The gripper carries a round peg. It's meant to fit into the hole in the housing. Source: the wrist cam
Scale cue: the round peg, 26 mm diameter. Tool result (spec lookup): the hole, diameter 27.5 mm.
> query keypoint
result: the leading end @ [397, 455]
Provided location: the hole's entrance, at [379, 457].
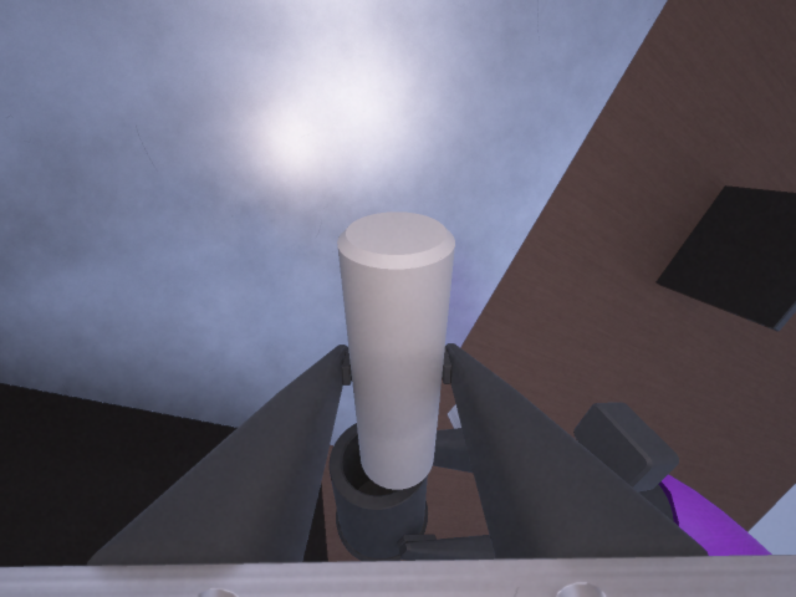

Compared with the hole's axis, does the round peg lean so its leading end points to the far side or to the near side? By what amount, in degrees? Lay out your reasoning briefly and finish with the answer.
If it were straight, the round peg would be seen about 32° from end-on
It's seen about 31° from end-on
Its tail end leans 32 - 31 = 1° to the near side, so its leading end points to the far side
=> Far side, 1 degree

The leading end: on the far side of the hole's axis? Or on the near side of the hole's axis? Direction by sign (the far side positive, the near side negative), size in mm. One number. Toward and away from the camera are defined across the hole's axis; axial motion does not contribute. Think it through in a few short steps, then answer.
Leading end at [397, 455], hole at [379, 457]
Gap along the axis ≈ 6.4 mm
Pushed straight in, it lands at [397, 465]
Its miss has a component of 9.3 px to the near side
Scale that way ≈ 2.51 px/mm
Offset = 9.3 / 2.51 = 3.7 mm
=> -3.7

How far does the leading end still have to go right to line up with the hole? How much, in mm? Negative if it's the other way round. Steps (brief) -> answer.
Leading end at [397, 455], hole at [379, 457]
Gap along the axis ≈ 6.4 mm
Pushed straight in, it lands at [397, 465]
Its miss has a component of 18.0 px right
Scale that way ≈ 2.69 px/mm
Offset = 18.0 / 2.69 = 6.7 mm
=> -6.7

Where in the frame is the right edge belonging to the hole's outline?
[415, 455]

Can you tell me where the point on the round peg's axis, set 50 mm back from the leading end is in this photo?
[396, 354]

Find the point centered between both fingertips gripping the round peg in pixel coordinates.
[396, 352]
